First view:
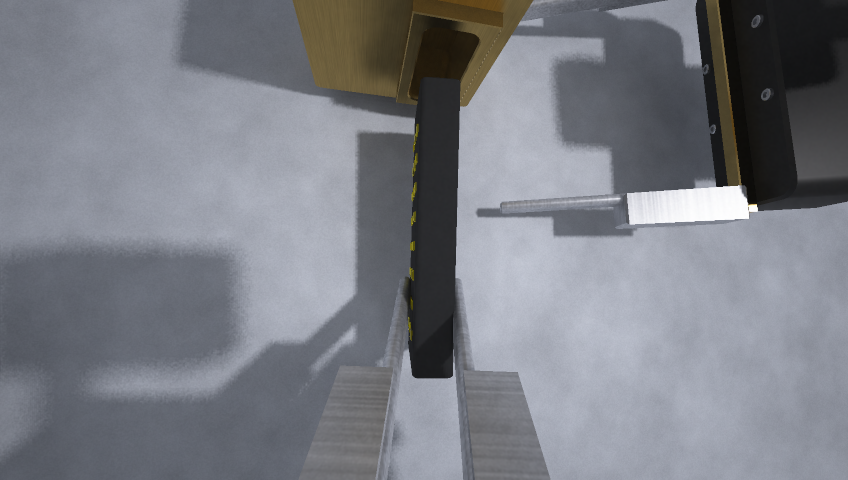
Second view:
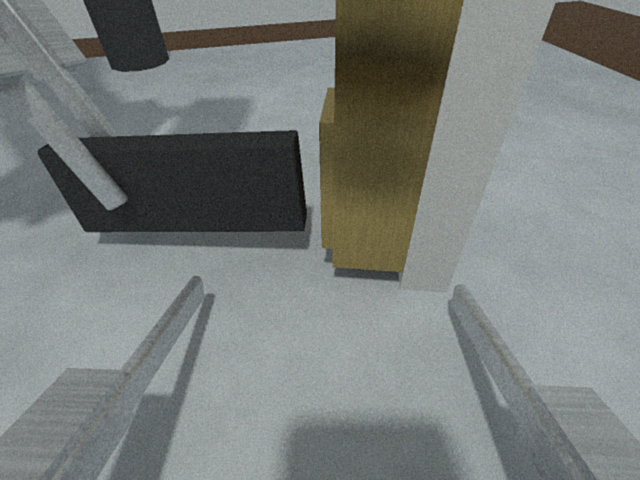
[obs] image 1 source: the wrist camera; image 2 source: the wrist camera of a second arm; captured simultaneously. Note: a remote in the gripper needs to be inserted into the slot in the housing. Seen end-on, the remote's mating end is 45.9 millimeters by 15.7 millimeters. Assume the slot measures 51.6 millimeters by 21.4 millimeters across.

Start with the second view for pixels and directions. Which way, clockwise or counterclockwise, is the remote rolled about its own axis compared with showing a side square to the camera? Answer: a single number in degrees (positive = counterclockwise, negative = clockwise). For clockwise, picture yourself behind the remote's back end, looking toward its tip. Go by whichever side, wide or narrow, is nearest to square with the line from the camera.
-29.6
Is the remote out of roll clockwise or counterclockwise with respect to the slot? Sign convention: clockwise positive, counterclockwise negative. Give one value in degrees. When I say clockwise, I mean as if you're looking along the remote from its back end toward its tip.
-5.1
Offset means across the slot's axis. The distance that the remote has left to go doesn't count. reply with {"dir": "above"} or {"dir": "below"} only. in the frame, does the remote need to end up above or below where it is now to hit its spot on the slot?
{"dir": "above"}
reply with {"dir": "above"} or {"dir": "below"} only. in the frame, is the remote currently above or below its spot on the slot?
{"dir": "below"}
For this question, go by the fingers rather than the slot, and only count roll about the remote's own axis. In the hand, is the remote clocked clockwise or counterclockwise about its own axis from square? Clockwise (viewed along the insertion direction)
Clockwise
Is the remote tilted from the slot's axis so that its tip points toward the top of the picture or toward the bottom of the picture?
Up
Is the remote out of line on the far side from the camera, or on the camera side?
On the far side from the camera, 3.7 mm.
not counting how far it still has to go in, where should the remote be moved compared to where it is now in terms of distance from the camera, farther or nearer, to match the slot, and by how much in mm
nearer, 3.7 mm
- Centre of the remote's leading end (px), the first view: (434, 103)
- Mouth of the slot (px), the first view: (439, 72)
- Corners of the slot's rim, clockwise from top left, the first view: (425, 26), (482, 36), (448, 104), (407, 99)
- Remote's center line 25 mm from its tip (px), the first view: (433, 157)
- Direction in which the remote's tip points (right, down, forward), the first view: [0.03, -1.00, 0.03]
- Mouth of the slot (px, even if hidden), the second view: (324, 172)
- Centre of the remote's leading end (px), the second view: (301, 183)
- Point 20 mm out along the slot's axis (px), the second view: (279, 170)
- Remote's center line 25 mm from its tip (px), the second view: (248, 184)
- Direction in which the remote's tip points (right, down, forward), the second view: [0.99, 0.00, -0.11]
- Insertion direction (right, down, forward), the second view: [0.99, 0.06, -0.09]
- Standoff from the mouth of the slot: 10.6 mm
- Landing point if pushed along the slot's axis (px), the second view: (324, 184)
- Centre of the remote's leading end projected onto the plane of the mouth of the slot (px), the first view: (435, 80)
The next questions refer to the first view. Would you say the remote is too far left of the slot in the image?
Yes
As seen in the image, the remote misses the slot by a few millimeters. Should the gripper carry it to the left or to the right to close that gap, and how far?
To the right, 1.3 mm
